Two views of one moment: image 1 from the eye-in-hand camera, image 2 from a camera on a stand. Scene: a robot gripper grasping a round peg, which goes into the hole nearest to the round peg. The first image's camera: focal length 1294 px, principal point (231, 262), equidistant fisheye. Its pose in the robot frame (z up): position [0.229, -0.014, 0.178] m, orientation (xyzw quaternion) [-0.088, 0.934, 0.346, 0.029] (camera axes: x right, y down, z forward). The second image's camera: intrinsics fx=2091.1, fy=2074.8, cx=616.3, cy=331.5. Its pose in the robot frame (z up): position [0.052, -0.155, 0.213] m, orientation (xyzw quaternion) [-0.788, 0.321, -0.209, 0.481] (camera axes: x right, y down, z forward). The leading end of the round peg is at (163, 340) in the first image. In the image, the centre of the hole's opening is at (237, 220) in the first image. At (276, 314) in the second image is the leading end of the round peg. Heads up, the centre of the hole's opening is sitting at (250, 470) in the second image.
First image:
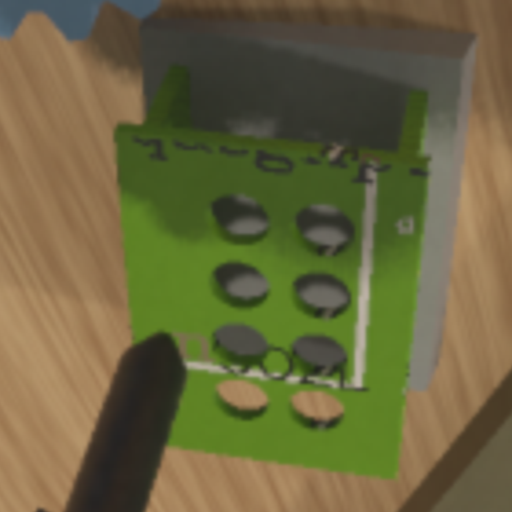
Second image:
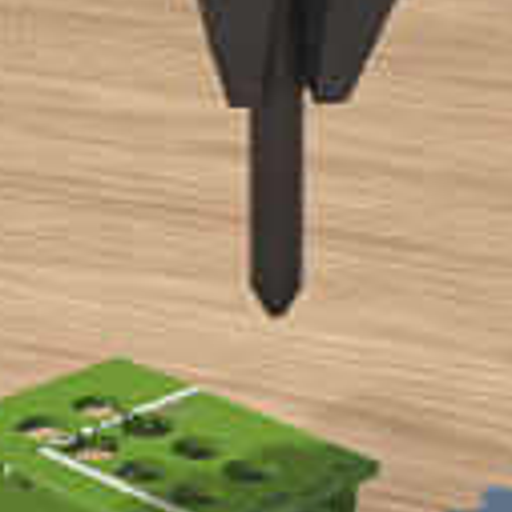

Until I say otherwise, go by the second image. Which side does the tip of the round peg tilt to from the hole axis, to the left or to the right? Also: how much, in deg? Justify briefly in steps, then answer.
Tip at (276, 314)
50 mm back along its center line: (277, 22)
If it were straight, that would be at (281, 22)
The difference has a component of 4.1 px to the left
At about 6.43 px/mm, that's 4.1 / 6.43 = 0.6 mm
Its back end leans asin(0.6 / 50) = 1° that way, so its tip points to the right
=> 1° right
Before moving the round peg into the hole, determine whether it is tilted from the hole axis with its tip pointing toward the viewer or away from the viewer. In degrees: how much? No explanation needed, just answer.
0°
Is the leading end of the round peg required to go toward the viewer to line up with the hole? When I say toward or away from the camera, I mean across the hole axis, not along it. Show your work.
The second image: tip at (276, 314), hole at (250, 470)
The first image: tip at (163, 340), hole at (237, 220)
Let g be the gap along the axis, d the offset away from the second image's camera, and s the offset to the right in the second image
s ≈ 3.9 mm
In the second image it looks 26.1 mm out along the axis: 0.9 g + 0.44 d = 26.1
In the first image it looks -4.2 mm across the axis (right is positive): -0.51 d - 0.86 s = -4.2
Solving: g = 28.2 mm, d = 1.7 mm
=> yes
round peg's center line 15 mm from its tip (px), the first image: (134, 424)
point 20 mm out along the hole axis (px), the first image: (207, 310)
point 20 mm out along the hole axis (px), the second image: (252, 363)
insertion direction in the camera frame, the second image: [-0.08, 0.92, 0.38]
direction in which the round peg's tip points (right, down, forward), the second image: [-0.07, 0.92, 0.38]
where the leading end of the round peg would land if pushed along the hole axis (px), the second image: (273, 465)
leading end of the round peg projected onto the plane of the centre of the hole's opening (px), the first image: (211, 208)
